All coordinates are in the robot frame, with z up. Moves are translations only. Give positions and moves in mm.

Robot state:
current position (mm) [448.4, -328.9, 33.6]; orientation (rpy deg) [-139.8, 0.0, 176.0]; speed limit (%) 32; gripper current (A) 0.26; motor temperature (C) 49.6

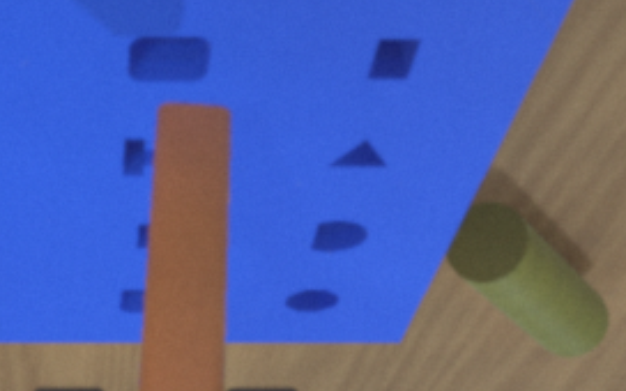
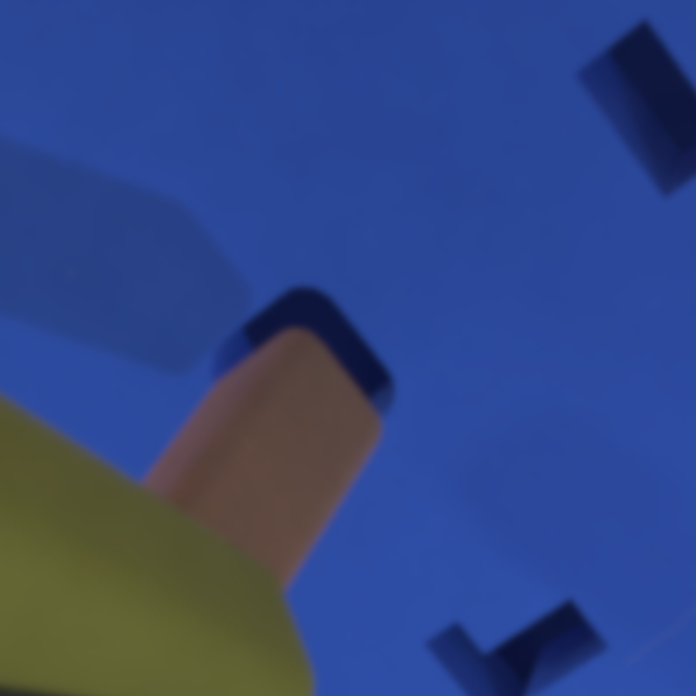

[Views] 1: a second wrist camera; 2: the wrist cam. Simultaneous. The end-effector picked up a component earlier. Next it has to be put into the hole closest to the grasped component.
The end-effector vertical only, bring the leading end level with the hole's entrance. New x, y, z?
[448.4, -328.9, 26.1]

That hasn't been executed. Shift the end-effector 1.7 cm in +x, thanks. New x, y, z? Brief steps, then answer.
Now at [448.4, -328.9, 33.6]
Move by [17.0, 0.0, 0.0]
x: 448.4 + 17.0 = 465.4
y: -328.9 + 0.0 = -328.9
z: 33.6 + 0.0 = 33.6
Final answer: [465.4, -328.9, 33.6]
